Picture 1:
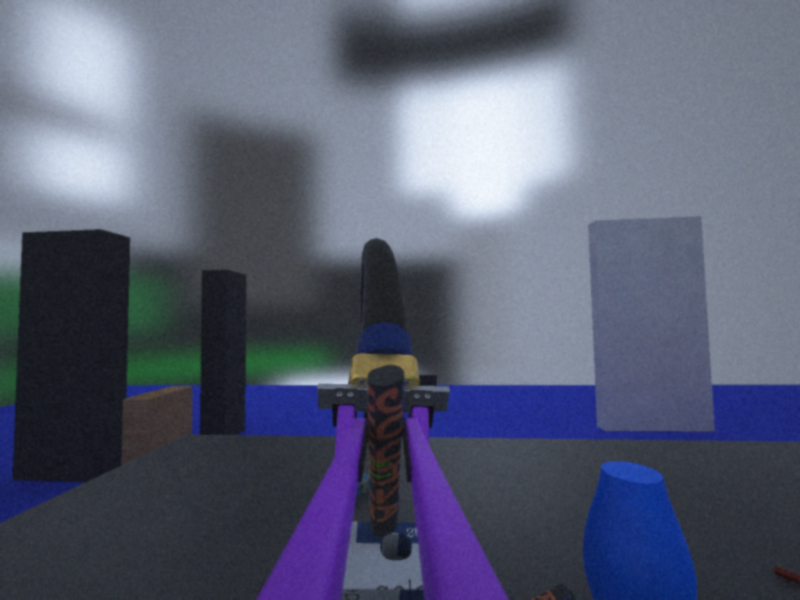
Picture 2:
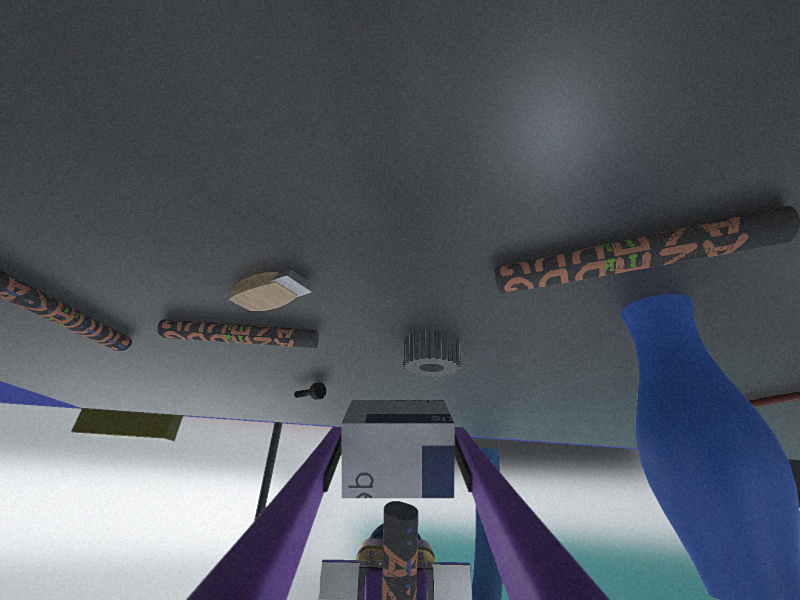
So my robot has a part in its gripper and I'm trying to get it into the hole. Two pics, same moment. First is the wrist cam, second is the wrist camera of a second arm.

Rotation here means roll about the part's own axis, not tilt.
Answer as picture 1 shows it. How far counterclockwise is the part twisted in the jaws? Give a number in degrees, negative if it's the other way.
26
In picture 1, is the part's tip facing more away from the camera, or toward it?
Away
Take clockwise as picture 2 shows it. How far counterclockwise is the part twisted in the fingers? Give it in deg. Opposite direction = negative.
-26
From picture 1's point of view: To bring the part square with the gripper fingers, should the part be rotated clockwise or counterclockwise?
Clockwise
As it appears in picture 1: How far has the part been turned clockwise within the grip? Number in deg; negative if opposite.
-26
